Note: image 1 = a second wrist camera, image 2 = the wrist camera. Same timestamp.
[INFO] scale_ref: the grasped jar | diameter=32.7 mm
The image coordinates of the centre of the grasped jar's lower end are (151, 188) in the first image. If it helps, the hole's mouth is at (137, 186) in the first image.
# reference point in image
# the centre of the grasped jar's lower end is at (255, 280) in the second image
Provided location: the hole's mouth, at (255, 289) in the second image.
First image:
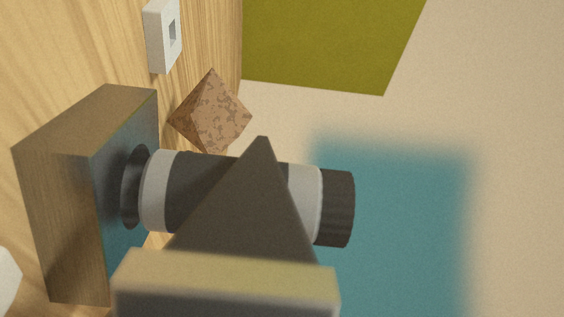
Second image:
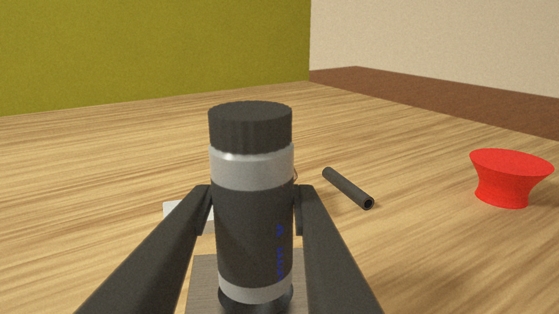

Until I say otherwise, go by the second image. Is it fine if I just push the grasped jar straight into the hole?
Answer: Yes. It's lined up and straight, so push it straight in.
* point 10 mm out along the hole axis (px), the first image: (162, 189)
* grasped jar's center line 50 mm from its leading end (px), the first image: (276, 202)
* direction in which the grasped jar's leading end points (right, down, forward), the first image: [-0.99, -0.11, -0.04]
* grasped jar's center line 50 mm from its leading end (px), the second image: (252, 179)
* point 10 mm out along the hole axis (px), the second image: (255, 271)
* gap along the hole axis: 5.5 mm
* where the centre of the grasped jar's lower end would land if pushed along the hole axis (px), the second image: (256, 290)
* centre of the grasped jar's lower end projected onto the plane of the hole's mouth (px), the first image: (137, 187)
